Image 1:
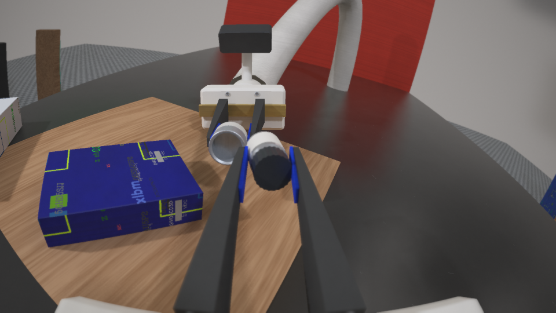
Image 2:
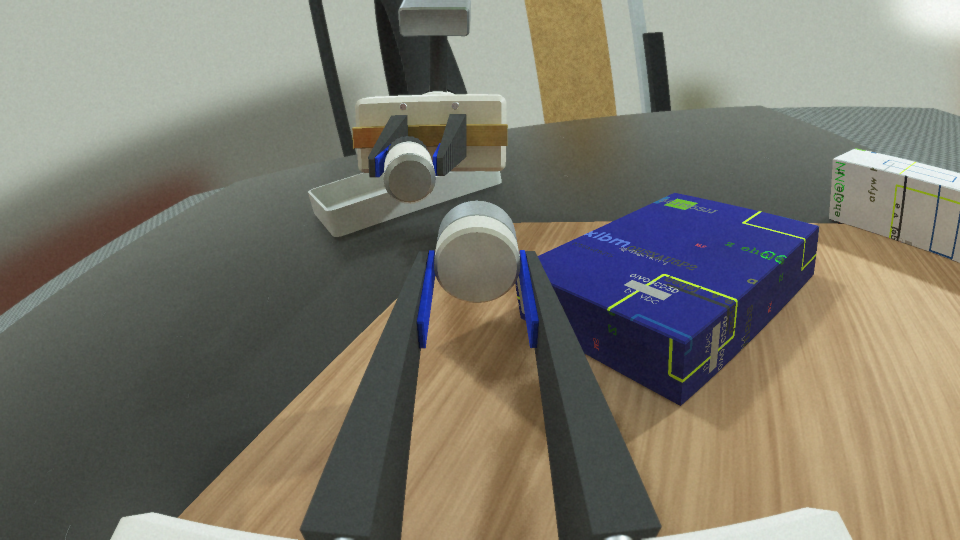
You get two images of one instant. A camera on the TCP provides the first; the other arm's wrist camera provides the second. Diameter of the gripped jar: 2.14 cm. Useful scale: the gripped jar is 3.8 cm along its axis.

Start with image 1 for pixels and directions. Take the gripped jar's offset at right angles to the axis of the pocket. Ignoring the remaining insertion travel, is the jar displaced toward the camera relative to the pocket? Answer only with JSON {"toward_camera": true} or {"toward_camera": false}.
{"toward_camera": true}
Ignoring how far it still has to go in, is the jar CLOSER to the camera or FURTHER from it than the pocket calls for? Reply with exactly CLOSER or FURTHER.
CLOSER
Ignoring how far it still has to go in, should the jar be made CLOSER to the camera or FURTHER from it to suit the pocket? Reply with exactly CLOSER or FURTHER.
FURTHER
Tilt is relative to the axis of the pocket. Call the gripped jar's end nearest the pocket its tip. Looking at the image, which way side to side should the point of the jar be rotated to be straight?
Right
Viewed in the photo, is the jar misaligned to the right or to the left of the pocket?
Right
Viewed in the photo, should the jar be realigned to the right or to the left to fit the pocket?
Left
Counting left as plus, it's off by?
-23.5 mm
